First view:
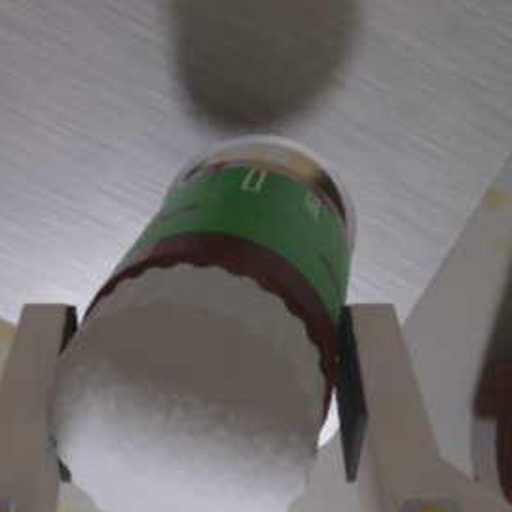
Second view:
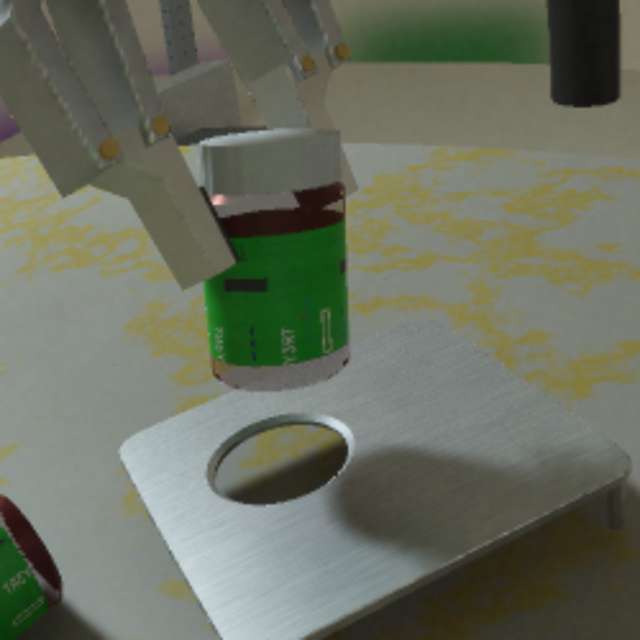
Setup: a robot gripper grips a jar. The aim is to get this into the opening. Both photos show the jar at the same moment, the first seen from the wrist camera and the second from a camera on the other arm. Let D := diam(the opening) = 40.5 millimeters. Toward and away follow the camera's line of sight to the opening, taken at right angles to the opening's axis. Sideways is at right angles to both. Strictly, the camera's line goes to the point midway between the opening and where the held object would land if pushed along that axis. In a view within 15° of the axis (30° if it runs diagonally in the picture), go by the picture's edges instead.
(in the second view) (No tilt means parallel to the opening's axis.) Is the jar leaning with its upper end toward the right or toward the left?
Its upper end is leaning toward the right.
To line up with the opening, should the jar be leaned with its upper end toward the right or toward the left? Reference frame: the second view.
Its upper end should be leaned toward the left.
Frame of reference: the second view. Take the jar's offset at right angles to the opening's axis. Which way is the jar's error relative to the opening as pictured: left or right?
Right
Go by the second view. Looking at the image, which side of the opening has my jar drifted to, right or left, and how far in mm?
Right, 6.2 mm
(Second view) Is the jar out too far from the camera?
No
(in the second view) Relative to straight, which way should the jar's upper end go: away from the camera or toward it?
Its upper end should go toward the camera.
